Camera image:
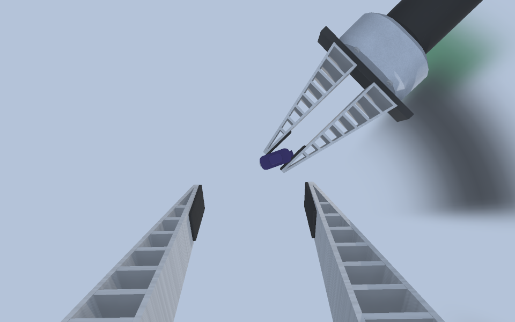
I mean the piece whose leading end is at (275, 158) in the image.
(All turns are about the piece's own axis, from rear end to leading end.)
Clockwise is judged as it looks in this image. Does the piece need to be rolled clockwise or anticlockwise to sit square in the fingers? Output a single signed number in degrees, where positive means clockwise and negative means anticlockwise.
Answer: -24
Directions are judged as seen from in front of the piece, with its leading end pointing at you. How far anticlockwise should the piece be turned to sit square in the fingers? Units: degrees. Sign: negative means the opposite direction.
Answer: 24
